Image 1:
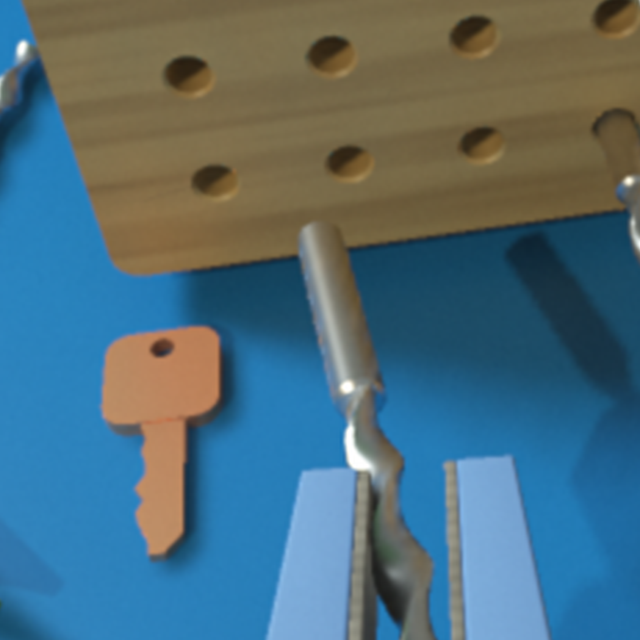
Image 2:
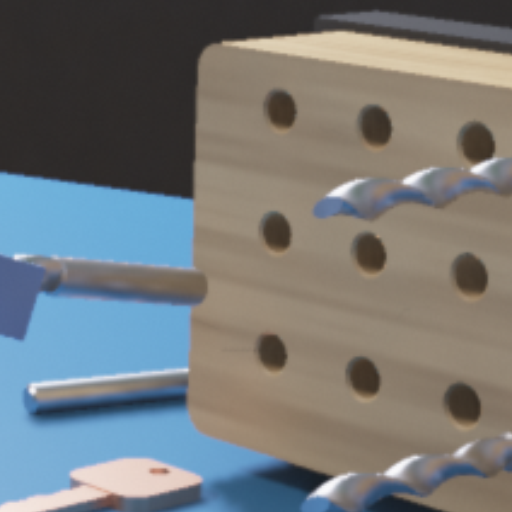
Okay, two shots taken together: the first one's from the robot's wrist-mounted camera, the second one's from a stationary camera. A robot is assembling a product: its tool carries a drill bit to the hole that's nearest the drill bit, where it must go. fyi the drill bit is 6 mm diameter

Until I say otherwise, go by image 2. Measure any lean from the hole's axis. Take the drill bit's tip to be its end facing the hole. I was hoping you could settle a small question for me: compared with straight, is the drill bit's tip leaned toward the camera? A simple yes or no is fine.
No
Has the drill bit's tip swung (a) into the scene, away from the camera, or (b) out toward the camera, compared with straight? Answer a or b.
a
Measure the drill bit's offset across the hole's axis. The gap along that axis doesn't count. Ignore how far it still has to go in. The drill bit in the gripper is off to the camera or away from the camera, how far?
Away from the camera, 5 mm.
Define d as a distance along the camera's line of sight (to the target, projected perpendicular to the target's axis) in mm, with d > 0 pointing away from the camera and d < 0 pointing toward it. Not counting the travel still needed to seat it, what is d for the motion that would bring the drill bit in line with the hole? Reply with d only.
-5
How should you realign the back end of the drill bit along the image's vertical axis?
Tilt it down
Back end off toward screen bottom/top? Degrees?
Toward screen top, 9°
